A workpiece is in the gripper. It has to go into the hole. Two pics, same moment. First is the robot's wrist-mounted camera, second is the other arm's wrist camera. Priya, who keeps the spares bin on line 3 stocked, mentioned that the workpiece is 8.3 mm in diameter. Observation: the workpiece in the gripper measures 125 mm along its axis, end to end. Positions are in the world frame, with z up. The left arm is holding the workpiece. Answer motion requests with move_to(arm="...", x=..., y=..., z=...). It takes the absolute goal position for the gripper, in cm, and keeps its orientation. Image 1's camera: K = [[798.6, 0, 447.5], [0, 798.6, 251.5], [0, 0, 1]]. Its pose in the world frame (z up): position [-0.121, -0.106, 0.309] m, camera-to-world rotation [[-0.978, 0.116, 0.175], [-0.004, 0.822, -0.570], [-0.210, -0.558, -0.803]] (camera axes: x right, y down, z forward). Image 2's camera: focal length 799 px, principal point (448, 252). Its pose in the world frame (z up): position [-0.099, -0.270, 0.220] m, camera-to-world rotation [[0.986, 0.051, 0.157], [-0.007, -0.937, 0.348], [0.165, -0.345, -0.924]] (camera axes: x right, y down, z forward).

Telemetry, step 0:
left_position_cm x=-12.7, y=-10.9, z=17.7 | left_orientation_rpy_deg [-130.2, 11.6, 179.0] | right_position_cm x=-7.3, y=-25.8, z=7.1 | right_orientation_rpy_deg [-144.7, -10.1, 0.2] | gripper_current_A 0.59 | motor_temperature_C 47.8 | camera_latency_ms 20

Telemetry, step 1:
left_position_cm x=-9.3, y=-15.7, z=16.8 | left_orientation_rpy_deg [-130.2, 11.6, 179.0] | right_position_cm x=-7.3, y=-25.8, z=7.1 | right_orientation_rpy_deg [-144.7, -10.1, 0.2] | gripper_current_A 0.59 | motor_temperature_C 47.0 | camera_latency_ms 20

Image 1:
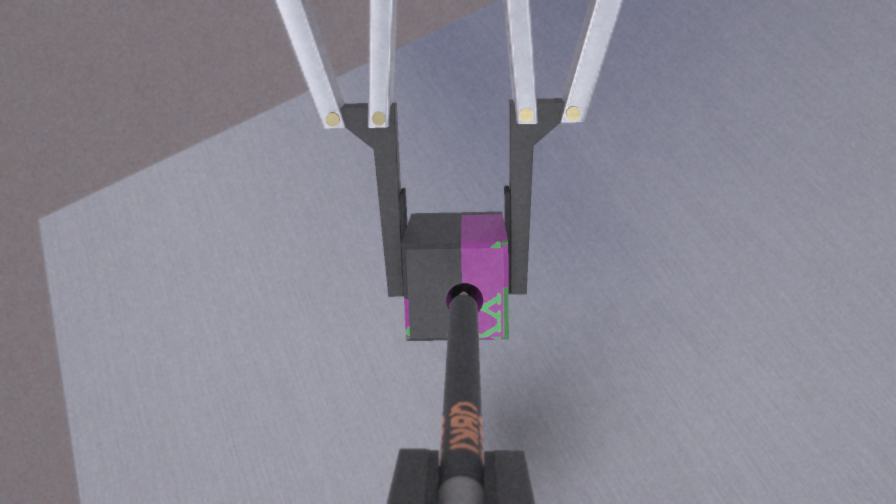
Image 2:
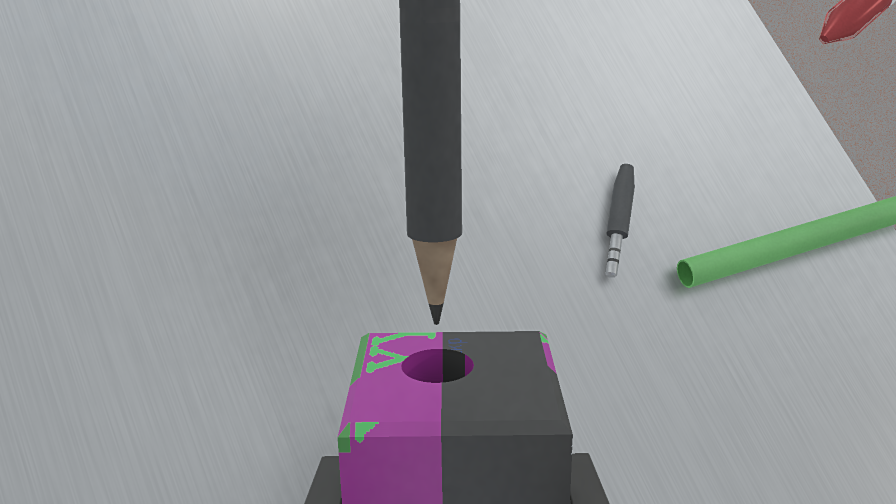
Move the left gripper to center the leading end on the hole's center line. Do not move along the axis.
move_to(arm="left", x=-9.2, y=-15.3, z=16.3)
